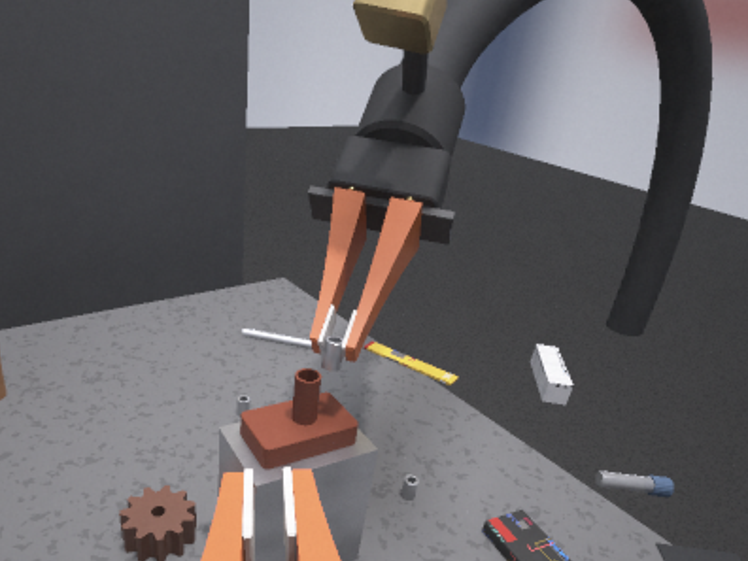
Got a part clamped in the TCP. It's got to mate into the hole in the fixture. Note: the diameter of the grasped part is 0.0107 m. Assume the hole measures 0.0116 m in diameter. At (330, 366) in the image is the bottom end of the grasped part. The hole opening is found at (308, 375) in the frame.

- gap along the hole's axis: 2.8 mm
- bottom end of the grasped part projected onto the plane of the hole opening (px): (330, 371)
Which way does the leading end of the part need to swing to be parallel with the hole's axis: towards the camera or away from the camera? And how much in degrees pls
away, 6 degrees
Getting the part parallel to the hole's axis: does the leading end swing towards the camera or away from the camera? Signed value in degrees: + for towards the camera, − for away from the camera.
-6
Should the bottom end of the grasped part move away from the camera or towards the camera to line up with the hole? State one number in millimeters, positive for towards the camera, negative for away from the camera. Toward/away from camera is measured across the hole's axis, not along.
6.7
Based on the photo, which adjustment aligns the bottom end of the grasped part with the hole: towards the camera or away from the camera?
towards
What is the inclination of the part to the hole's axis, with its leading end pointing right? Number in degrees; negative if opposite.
-3
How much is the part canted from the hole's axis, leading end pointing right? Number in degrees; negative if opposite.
-3
